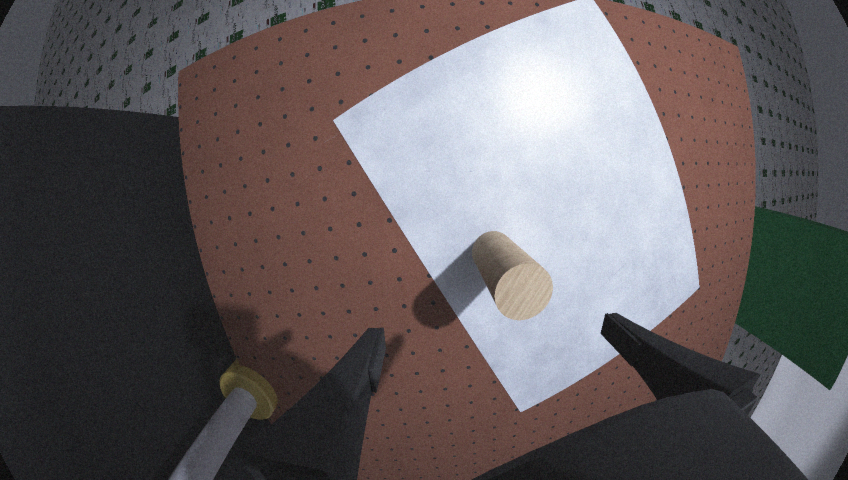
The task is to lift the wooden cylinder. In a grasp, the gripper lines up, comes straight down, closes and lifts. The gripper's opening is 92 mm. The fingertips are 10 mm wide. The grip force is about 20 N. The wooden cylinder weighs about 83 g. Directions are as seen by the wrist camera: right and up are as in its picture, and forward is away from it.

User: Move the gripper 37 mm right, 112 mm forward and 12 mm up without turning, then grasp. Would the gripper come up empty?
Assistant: No
